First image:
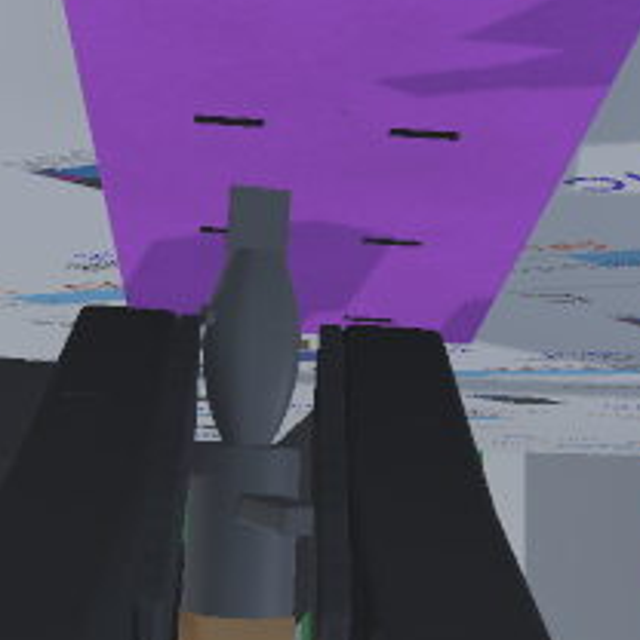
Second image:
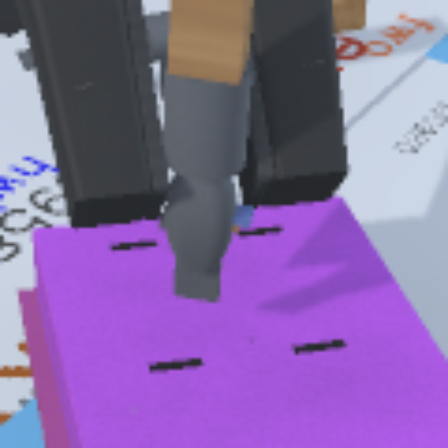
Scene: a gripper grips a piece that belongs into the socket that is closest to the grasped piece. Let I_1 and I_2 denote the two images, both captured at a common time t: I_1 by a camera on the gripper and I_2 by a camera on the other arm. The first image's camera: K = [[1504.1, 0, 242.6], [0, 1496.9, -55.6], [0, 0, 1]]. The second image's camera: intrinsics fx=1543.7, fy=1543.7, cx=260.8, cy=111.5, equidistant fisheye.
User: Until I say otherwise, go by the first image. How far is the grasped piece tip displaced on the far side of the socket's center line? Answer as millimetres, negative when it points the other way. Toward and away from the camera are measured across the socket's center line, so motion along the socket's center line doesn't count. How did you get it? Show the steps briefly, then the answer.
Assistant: The first image: tip at (260, 188), socket at (229, 121)
The second image: tip at (196, 297), socket at (175, 365)
Let g be the gap along the axis, d the offset away from the first image's camera, and s the offset to the right in the first image
s ≈ 3.2 mm
In the first image it looks 5.5 mm out along the axis: 0.92 g + 0.38 d = 5.5
In the second image it looks 8.0 mm out along the axis: 0.84 g - 0.54 d + 0.08 s = 8.0
Solving: g = 7.2 mm, d = -3.1 mm
So: -3.1
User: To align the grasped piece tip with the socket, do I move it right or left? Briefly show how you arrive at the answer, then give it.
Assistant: Tip at (260, 188), socket at (229, 121)
Gap along the axis ≈ 7.3 mm
Pushed straight in, it lands at (265, 110)
Its miss has a component of 35.7 px right
Scale that way ≈ 11.15 px/mm
Offset = 35.7 / 11.15 = 3.2 mm
So: left
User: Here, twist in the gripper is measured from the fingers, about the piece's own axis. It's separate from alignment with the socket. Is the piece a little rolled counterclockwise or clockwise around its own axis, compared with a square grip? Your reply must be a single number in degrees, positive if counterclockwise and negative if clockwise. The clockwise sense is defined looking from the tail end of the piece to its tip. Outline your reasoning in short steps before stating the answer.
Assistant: Across its tip, its midline runs from (231, 185) to (288, 190)
Square in the fingers, that would run from (229, 186) to (291, 189)
So it's rolled about 23° clockwise
So: -23
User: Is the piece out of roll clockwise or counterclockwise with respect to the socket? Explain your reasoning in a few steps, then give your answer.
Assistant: Across its tip, its midline runs from (231, 185) to (288, 190)
Matched to the socket, that would run from (229, 186) to (291, 189)
So it's rolled about 23° clockwise
So: clockwise
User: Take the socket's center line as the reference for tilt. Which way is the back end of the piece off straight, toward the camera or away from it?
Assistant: Away from the camera, by 14°.
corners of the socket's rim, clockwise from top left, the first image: (195, 115), (263, 120), (262, 127), (195, 122)
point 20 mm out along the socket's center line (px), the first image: (211, 340)
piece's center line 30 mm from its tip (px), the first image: (240, 557)
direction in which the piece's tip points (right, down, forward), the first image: [0.06, -0.96, 0.26]
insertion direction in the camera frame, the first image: [0.07, -0.87, 0.49]
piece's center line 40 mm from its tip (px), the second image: (211, 14)
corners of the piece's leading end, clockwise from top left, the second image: (175, 291), (219, 298), (218, 303), (173, 295)
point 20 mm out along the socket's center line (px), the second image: (170, 215)
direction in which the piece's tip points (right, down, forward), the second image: [-0.07, 0.80, 0.60]
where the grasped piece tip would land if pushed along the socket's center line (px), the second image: (197, 349)
